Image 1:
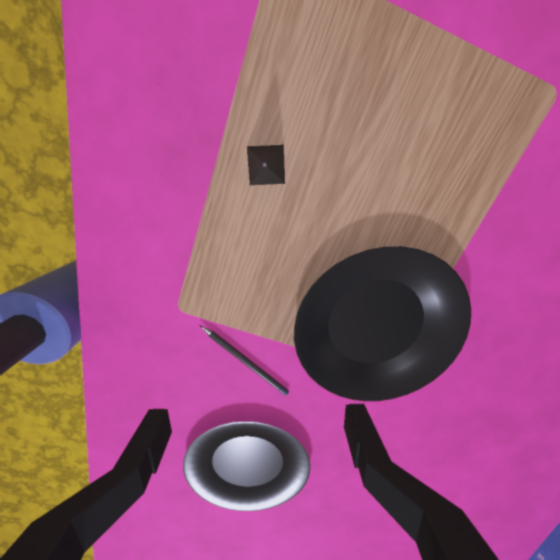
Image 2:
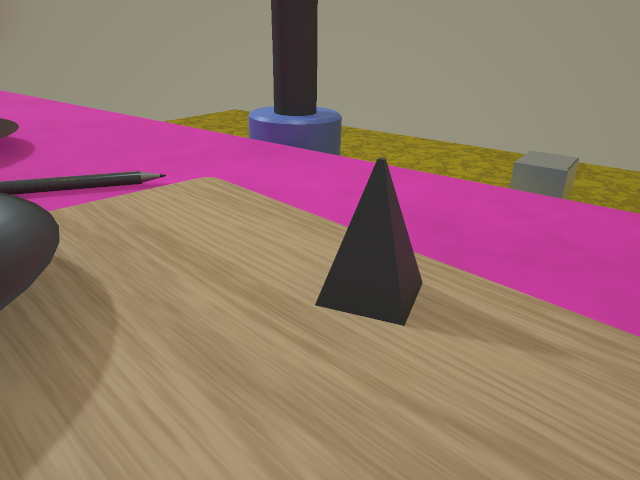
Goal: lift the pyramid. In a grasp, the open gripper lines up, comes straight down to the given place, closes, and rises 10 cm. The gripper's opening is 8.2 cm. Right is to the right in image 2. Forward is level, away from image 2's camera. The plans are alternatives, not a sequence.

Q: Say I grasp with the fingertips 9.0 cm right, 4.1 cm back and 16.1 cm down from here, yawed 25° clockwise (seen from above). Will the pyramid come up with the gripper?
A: No.

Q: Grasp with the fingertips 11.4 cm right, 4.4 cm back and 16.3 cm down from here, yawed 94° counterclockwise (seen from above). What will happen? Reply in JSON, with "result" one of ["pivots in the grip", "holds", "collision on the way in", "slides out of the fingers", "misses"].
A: {"result": "holds"}

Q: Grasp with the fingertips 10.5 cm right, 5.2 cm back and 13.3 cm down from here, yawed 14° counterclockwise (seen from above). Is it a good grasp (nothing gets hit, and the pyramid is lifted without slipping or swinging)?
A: No

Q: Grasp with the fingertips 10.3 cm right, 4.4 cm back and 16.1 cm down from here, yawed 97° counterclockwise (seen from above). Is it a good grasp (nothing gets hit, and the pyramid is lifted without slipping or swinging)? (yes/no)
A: yes

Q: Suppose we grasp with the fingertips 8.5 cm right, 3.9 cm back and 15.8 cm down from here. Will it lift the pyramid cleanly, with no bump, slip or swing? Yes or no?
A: No

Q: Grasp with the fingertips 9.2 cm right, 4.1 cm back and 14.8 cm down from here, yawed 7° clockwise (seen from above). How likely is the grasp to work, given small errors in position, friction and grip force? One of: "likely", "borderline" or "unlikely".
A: borderline
